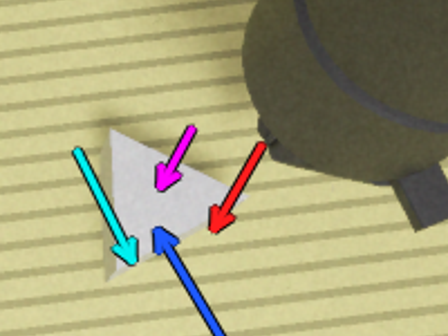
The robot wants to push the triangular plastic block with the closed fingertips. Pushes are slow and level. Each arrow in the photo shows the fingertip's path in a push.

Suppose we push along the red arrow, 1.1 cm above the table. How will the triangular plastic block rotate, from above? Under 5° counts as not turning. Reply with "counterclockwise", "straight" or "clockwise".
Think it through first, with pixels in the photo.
The push goes from (261, 145) to (214, 228).
In the photo, it goes mostly down.
The center of mass is at (150, 208). Projected to the push's height, it's at (146, 212).
The push's line passes right of the center of mass.
Pushing down, right of the center of mass, turns it clockwise.
Answer: clockwise
